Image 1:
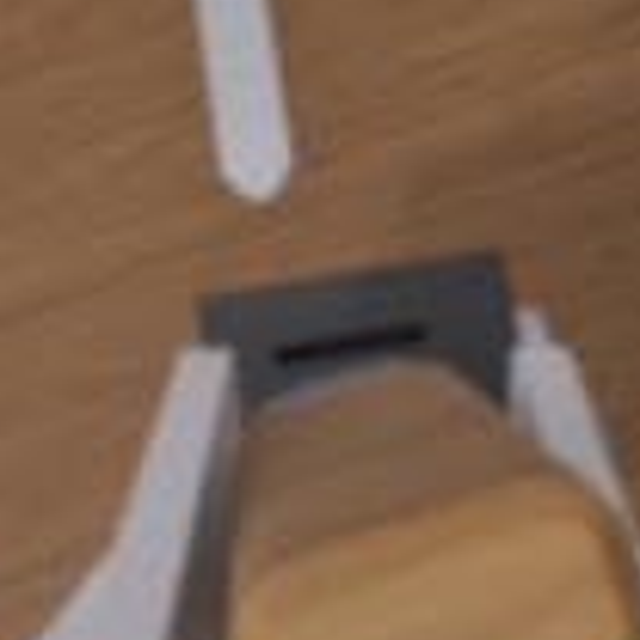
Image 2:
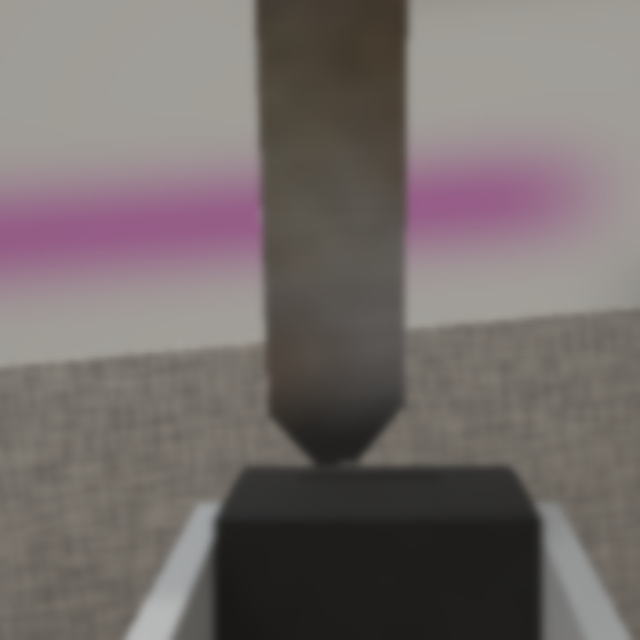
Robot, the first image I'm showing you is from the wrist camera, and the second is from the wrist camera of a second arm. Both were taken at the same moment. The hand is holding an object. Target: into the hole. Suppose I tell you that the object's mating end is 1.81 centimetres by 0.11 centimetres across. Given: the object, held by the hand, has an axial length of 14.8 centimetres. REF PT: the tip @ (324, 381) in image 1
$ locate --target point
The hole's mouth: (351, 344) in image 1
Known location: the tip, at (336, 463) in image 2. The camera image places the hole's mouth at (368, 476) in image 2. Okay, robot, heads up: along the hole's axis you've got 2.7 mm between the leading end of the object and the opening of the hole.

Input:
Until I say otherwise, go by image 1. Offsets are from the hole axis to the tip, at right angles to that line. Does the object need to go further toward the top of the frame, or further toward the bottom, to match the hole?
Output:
Further toward the top
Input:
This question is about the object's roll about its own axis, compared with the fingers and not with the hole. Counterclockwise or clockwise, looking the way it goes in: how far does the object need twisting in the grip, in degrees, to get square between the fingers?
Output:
clockwise, 18 degrees
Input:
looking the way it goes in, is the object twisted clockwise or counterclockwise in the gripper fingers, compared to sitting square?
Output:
counterclockwise
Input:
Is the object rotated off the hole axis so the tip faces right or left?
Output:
Left
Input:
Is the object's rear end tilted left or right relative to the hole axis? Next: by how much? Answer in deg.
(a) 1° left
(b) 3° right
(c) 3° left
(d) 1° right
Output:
b
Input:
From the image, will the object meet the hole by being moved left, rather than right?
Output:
No
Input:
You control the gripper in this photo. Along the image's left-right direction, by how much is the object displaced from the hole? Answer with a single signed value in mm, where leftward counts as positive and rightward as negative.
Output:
+3.3 mm
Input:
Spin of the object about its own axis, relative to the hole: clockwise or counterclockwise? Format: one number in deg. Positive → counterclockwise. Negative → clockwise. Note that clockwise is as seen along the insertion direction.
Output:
10
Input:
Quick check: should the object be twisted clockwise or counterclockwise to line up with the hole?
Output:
clockwise
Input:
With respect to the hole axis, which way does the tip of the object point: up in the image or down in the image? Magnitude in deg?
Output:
17° up
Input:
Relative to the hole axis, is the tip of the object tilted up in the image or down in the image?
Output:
Up
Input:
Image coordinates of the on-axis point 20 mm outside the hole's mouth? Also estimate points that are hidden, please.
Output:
(352, 306)
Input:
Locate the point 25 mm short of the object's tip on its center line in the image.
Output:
(334, 402)
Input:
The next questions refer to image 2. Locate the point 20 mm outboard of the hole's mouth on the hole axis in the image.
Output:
(368, 331)
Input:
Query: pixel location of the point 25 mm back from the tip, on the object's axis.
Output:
(334, 287)
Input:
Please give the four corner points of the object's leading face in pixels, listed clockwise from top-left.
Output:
(316, 464), (356, 461), (357, 463), (316, 466)
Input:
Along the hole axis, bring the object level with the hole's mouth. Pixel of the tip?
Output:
(336, 483)
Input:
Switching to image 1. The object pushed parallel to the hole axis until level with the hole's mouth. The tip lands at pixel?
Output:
(324, 386)
